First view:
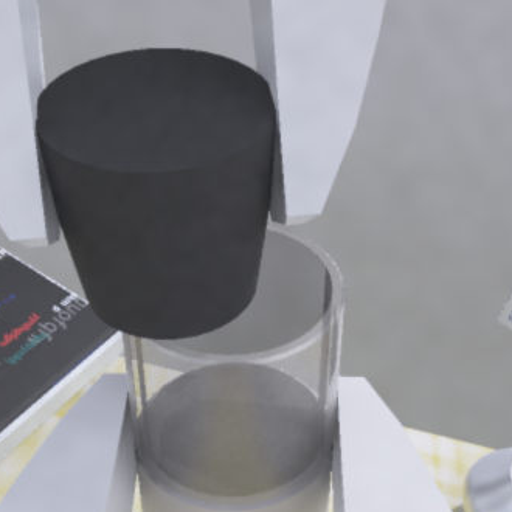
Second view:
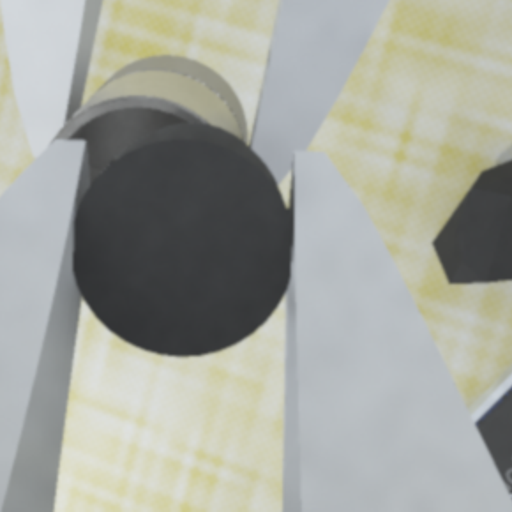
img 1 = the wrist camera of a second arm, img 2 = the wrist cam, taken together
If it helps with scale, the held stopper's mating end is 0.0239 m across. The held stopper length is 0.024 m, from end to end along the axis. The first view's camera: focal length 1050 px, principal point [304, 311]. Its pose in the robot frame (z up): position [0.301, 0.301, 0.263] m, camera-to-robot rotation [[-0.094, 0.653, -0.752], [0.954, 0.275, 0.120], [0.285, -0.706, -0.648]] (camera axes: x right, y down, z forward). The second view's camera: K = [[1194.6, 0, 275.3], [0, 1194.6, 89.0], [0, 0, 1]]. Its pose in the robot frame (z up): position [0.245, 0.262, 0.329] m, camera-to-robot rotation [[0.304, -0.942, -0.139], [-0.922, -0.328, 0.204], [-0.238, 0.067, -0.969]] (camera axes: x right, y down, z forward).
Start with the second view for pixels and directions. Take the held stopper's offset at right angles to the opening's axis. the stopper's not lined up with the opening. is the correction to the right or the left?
to the left
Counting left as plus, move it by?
7.3 mm
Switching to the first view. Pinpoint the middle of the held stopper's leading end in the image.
[172, 281]
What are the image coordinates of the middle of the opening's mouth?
[232, 285]
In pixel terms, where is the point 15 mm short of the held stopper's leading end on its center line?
[162, 177]
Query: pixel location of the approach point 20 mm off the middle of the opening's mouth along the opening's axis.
[229, 145]
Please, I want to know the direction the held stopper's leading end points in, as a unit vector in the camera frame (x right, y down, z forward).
[-0.01, 0.75, 0.66]
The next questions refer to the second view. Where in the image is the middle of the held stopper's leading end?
[192, 198]
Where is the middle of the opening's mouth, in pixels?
[138, 197]
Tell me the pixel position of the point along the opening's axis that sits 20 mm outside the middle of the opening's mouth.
[120, 238]
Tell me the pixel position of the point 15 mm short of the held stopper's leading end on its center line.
[186, 228]
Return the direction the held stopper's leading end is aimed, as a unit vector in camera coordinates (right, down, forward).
[-0.02, -0.15, 0.99]
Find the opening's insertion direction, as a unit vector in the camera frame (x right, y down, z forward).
[-0.01, -0.15, 0.99]
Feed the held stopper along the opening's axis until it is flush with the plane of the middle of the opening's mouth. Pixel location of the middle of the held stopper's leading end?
[193, 195]
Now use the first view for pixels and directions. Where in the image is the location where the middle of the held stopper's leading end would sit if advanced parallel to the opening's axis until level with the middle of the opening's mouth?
[172, 294]
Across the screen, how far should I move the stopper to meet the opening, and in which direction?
7.2 mm to the right
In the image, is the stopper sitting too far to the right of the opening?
No
